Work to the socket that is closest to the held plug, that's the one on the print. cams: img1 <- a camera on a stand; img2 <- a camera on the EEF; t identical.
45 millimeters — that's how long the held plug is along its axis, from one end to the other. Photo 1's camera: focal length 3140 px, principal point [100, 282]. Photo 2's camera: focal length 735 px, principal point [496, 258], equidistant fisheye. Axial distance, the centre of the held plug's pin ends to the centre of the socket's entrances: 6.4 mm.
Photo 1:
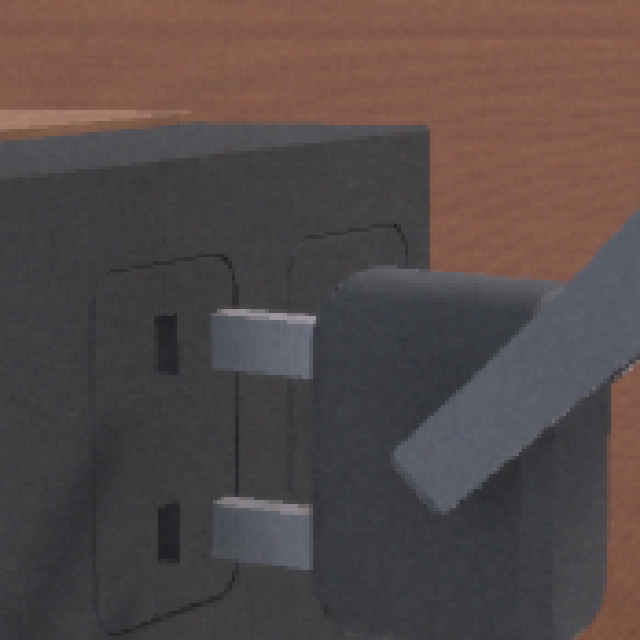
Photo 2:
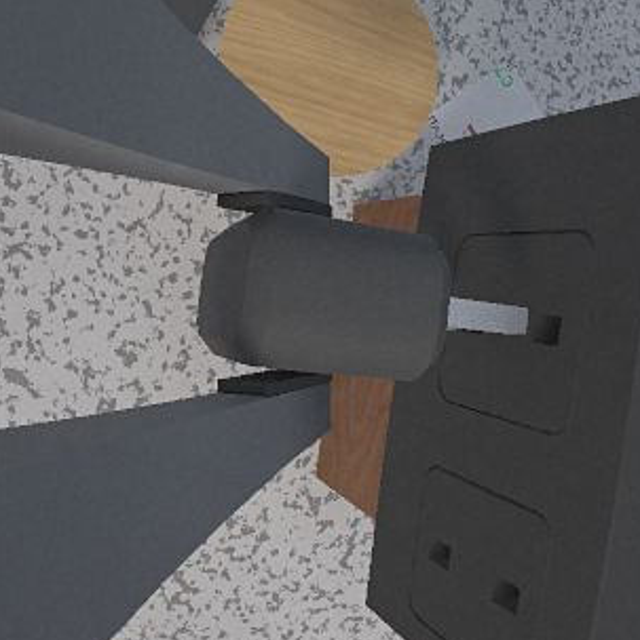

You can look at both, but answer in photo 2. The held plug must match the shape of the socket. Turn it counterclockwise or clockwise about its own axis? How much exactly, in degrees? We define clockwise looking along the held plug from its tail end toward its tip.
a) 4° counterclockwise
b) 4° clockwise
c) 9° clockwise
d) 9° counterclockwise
b
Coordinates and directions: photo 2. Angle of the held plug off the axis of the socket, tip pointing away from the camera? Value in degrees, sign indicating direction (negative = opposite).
-2
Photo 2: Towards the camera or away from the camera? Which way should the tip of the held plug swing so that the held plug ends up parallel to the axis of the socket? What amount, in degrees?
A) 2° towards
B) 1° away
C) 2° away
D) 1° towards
C
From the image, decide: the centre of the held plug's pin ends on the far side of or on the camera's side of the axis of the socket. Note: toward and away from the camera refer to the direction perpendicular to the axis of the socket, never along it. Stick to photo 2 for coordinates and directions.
camera's side
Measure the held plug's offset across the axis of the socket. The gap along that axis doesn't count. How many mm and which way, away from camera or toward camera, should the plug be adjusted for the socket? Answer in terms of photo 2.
1 mm away from the camera.
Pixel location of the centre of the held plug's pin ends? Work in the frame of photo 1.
[215, 432]
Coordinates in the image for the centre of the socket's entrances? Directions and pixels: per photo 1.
[167, 440]
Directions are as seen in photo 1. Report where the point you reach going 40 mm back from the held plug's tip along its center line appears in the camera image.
[542, 469]
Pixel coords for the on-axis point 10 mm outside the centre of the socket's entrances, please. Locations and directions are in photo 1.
[243, 446]
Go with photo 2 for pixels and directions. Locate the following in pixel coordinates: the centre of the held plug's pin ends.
[481, 320]
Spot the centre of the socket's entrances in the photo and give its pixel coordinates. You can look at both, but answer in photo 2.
[507, 324]
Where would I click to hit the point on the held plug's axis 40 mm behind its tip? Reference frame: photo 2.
[249, 289]
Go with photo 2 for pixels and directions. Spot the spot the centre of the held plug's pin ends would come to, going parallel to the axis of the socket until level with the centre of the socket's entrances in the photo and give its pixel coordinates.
[511, 325]
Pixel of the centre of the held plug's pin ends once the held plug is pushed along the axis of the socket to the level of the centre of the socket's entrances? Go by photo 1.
[167, 428]
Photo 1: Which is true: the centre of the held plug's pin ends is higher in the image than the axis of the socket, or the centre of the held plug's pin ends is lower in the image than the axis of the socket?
higher
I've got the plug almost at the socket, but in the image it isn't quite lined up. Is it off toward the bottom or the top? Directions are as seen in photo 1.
top
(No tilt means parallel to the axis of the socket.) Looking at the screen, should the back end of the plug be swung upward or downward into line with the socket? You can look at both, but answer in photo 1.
upward
